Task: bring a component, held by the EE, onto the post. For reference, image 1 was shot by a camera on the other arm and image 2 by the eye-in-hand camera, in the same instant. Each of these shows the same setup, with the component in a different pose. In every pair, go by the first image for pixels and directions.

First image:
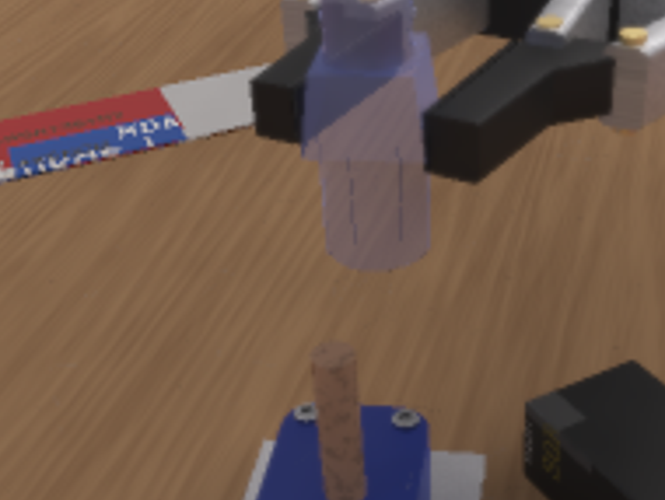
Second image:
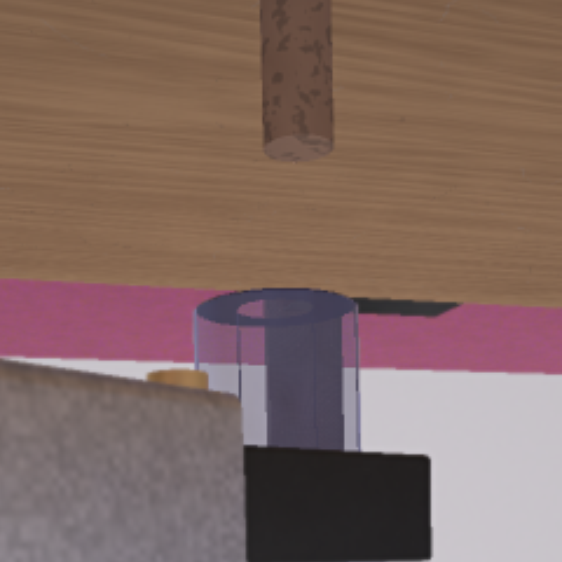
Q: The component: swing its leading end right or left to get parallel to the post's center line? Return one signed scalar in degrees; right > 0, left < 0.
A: 0
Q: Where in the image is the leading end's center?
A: (378, 244)
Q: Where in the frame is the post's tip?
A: (332, 354)

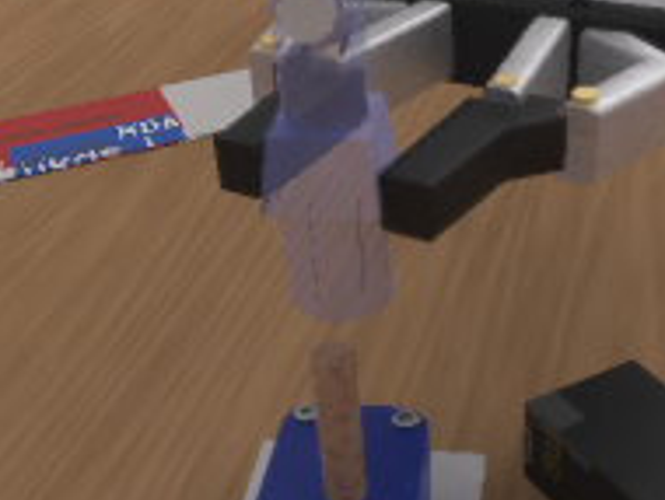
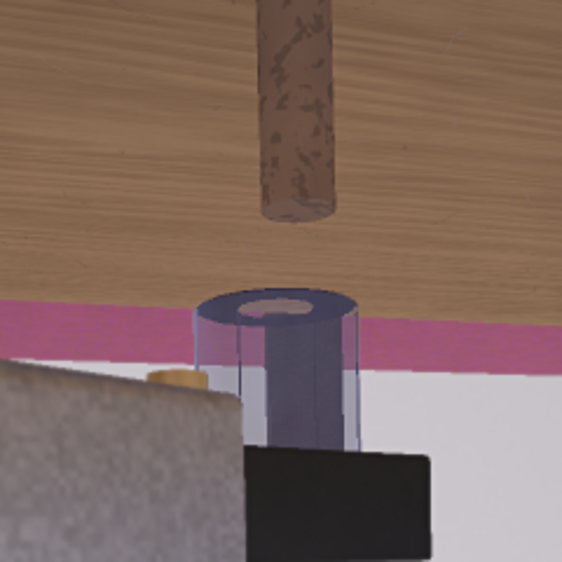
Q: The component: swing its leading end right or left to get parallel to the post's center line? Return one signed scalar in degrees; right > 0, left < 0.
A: 0
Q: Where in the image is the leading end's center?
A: (340, 294)
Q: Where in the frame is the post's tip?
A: (332, 354)

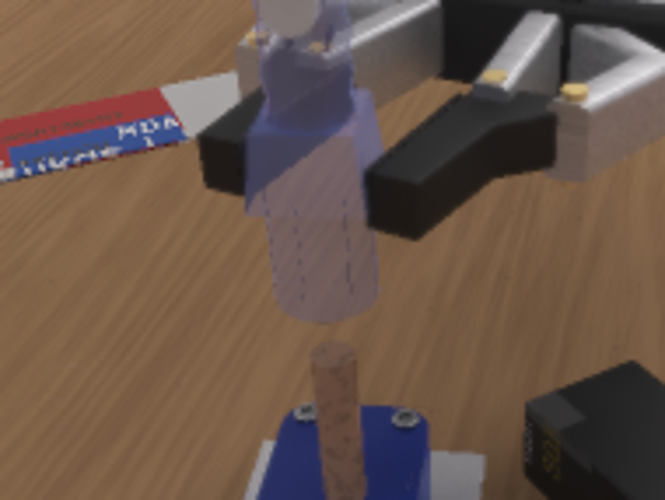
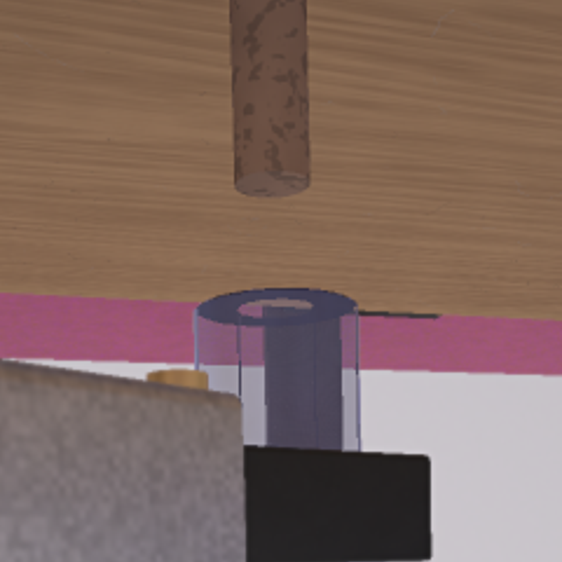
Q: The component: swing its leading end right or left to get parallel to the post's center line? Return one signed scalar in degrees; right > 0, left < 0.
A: 0
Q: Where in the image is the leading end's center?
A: (327, 294)
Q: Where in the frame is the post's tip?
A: (332, 354)

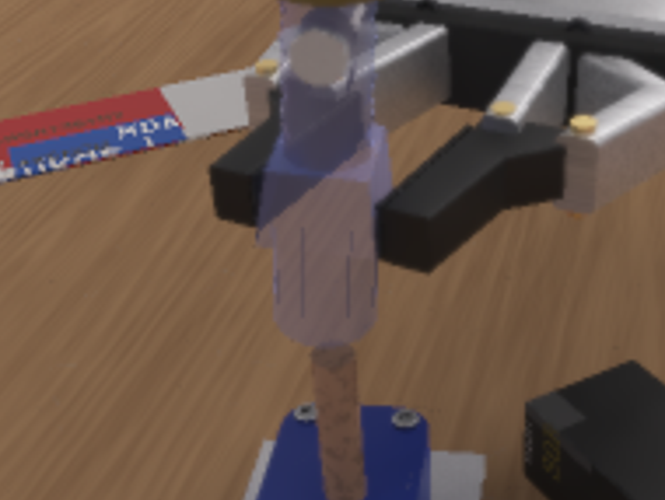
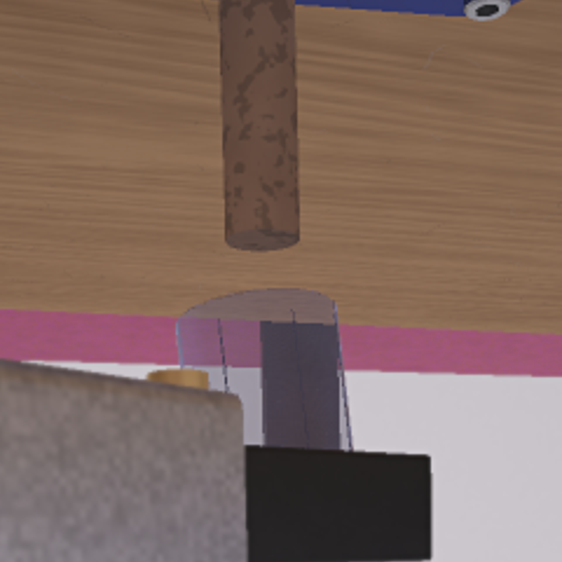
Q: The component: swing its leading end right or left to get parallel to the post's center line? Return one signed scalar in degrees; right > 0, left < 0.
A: 5
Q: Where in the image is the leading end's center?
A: (325, 315)
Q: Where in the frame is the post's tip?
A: (332, 354)

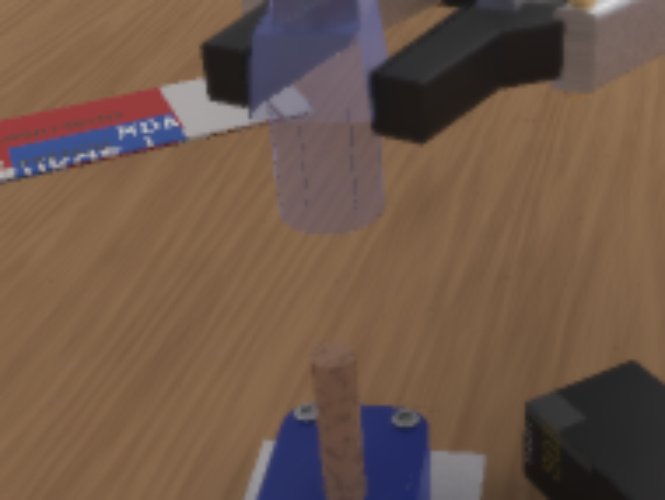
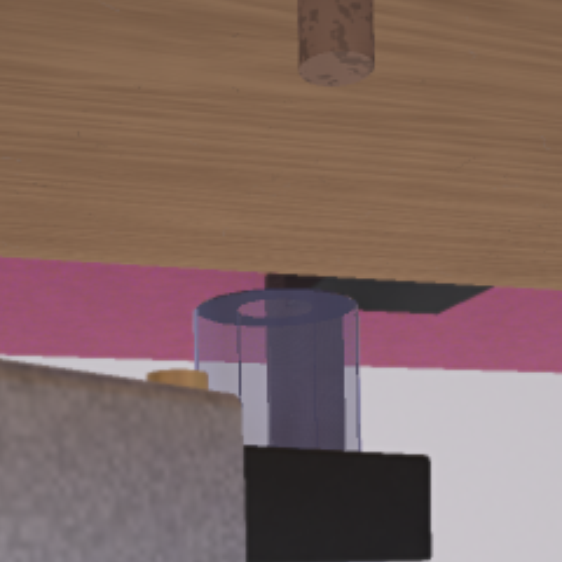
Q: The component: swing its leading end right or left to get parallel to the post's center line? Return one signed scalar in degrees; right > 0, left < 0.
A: 0
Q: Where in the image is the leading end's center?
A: (331, 209)
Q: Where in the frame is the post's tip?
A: (332, 354)

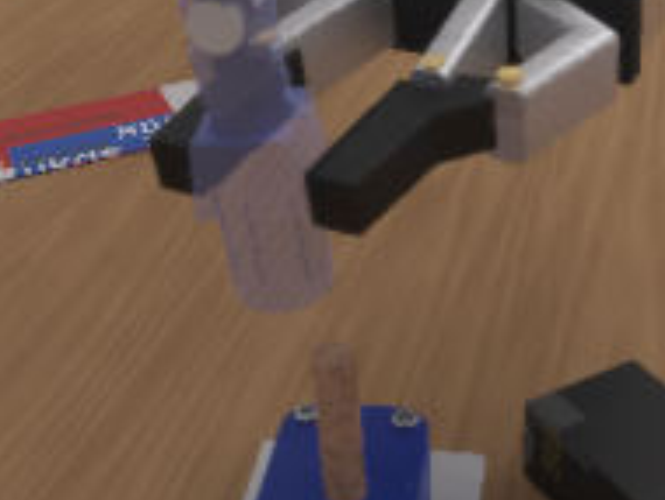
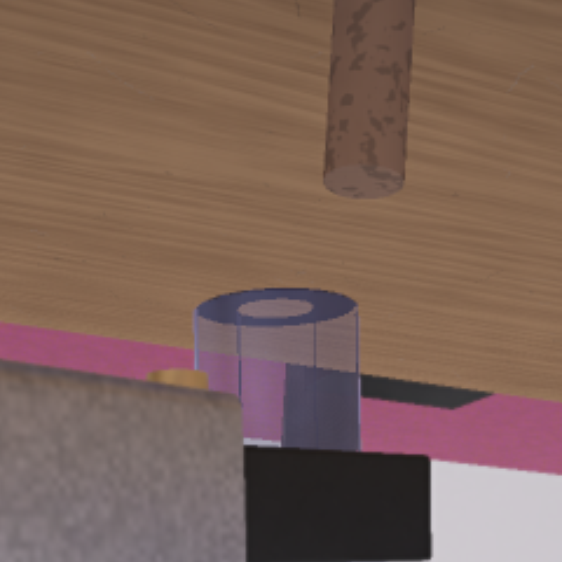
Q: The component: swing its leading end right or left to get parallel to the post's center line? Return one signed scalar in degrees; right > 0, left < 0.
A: -4
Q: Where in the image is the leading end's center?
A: (286, 282)
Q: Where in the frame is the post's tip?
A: (332, 354)
